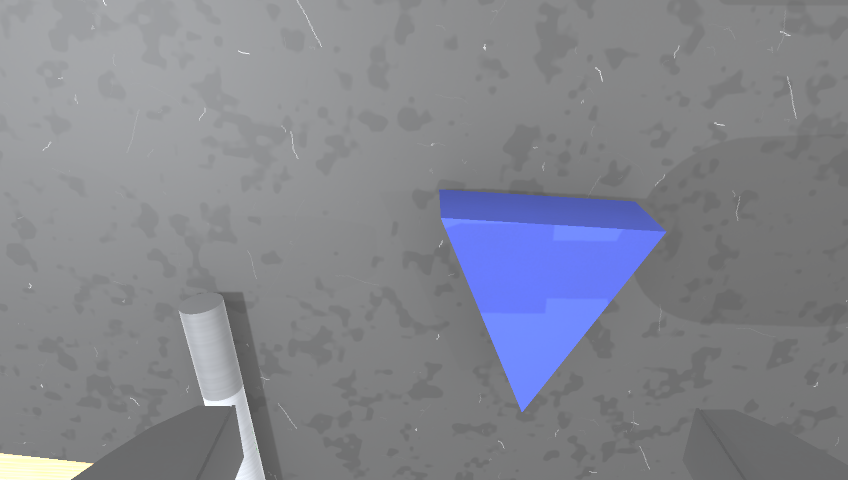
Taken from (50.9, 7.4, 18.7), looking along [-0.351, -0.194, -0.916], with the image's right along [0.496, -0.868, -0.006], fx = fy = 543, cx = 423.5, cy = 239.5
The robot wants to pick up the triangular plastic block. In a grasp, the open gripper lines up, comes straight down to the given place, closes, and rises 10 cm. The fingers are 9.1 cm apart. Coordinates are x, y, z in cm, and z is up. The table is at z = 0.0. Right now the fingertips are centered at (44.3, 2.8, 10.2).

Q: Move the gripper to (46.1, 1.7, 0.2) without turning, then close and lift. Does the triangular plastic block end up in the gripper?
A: No

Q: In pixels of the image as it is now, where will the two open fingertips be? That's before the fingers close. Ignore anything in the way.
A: (372, 211) and (622, 212)

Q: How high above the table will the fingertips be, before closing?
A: 0.2 cm
